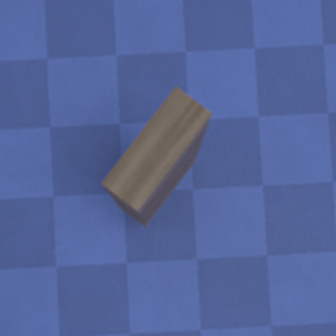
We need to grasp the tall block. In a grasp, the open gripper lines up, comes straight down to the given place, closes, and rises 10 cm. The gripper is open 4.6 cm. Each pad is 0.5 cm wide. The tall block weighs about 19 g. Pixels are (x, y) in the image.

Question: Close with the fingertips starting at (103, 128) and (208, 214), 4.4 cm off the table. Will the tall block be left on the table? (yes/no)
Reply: no
